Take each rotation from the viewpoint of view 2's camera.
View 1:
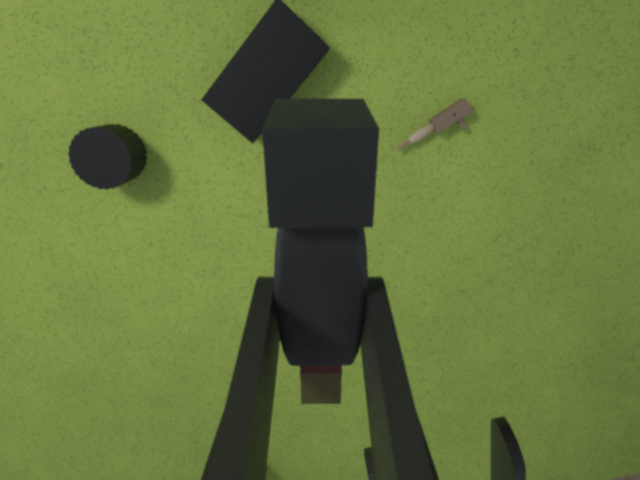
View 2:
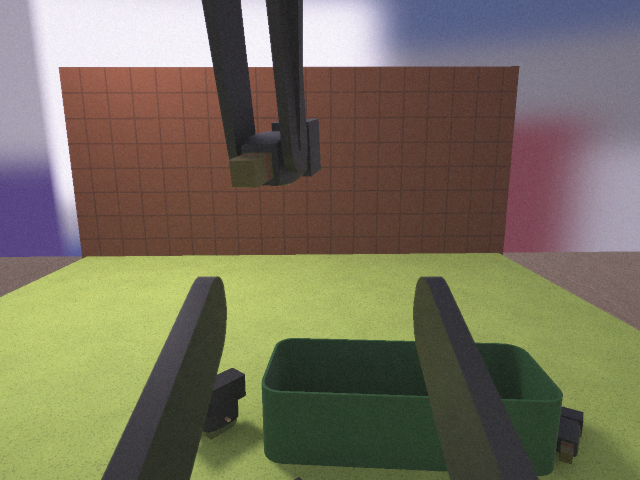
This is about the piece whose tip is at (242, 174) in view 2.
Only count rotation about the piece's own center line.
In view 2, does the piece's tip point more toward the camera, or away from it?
toward
